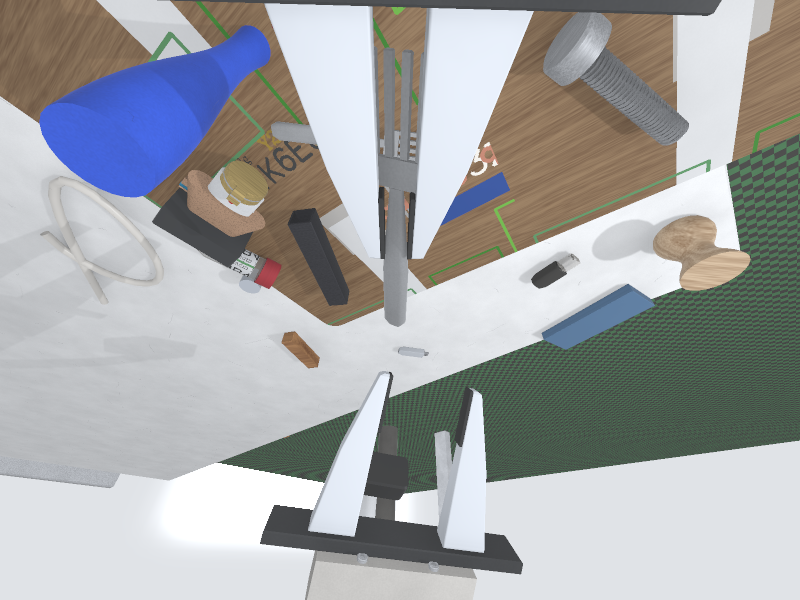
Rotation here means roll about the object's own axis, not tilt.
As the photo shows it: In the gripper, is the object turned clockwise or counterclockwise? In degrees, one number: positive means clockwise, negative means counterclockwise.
25
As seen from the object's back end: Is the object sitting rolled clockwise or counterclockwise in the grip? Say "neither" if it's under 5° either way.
clockwise
